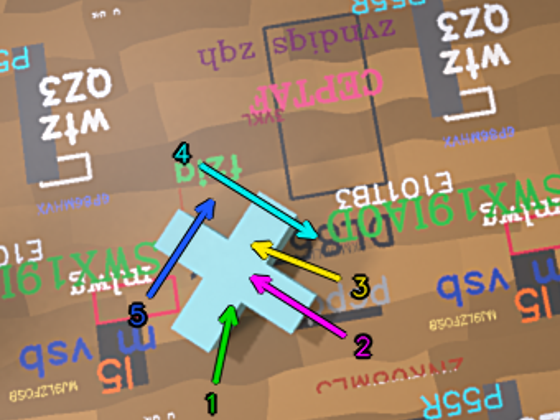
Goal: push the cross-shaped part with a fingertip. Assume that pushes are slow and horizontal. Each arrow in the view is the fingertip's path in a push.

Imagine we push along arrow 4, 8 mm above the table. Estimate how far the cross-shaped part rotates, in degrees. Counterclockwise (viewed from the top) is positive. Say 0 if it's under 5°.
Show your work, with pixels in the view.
The push goes from (202, 166) to (313, 235).
In the view, it goes mostly right.
The center of mass is at (239, 271).
The push's line passes above the center of mass.
Pushing right, above the center of mass, turns it clockwise.
Answer: -47
